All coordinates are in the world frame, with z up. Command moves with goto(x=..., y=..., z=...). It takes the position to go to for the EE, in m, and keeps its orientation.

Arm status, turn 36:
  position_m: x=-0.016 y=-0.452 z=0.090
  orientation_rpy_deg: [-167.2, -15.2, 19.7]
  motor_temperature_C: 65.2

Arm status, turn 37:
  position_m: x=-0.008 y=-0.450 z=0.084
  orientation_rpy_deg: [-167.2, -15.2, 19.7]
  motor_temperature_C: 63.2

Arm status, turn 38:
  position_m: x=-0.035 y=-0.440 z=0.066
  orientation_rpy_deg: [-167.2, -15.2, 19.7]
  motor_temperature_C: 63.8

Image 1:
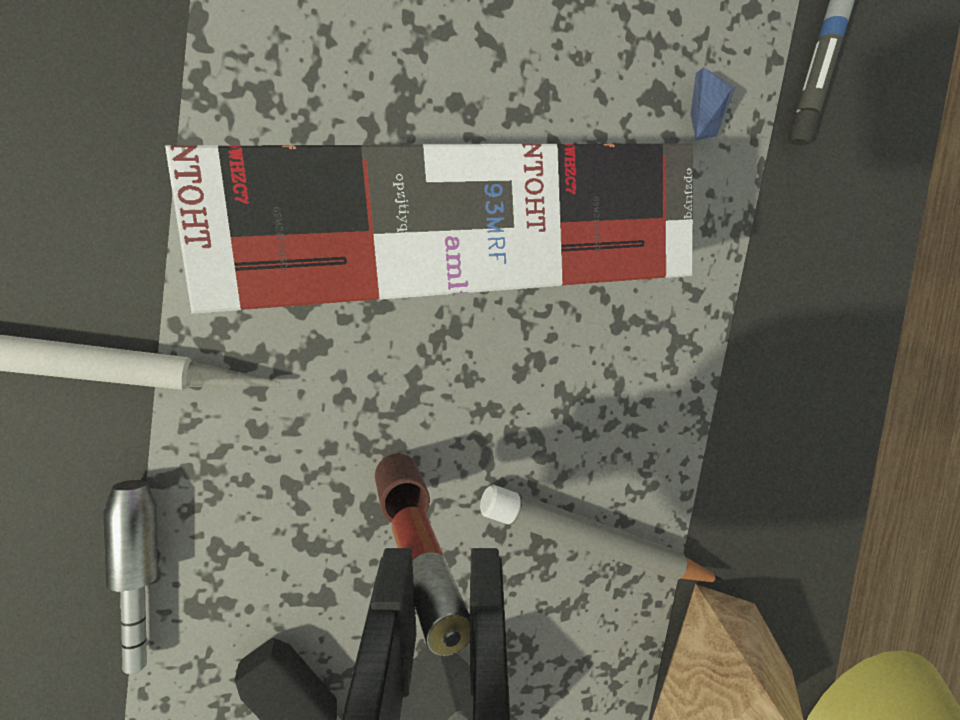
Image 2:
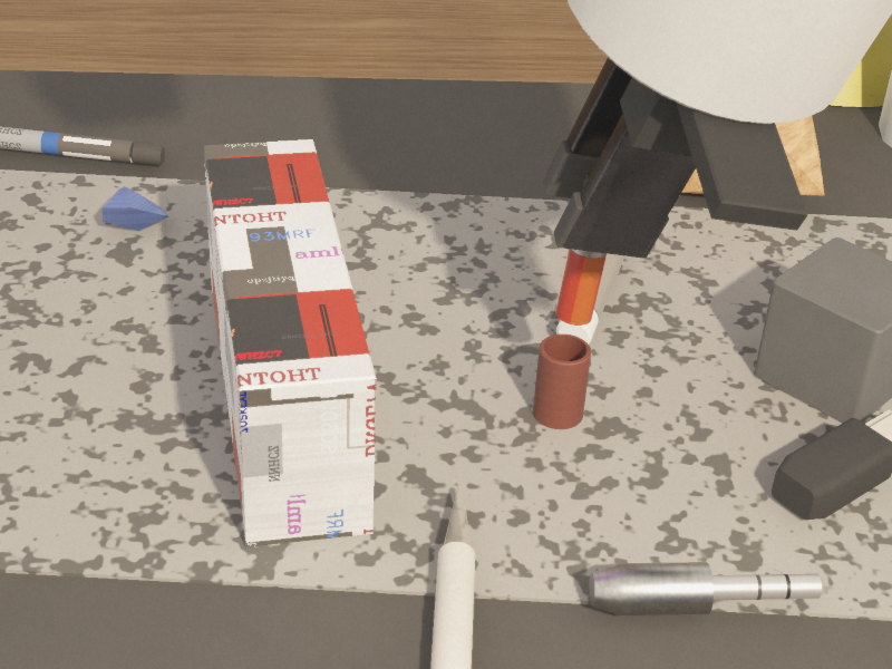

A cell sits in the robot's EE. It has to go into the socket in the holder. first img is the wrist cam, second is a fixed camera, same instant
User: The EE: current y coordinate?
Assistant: -0.440
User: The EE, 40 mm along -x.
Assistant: goto(x=-0.075, y=-0.440, z=0.066)
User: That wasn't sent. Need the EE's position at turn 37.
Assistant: x=-0.008 y=-0.450 z=0.084
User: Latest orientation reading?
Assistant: [-167.2, -15.2, 19.7]
